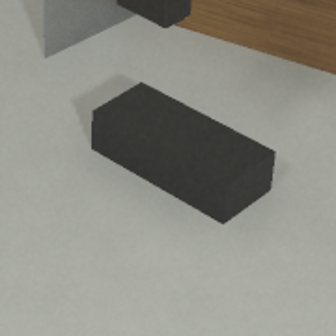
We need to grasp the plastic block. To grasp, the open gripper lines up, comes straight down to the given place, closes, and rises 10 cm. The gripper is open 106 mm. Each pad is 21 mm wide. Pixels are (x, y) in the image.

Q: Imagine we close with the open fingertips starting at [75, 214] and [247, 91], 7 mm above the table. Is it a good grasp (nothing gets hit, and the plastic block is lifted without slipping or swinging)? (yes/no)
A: yes
